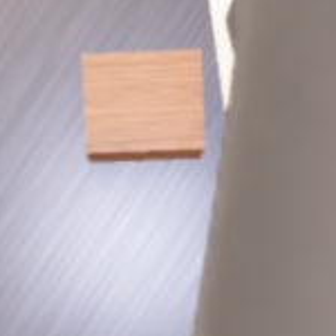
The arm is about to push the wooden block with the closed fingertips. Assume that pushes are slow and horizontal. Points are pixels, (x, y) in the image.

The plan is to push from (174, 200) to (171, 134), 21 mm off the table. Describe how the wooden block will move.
It slides, and turns counterclockwise by about 20° (seen from above).
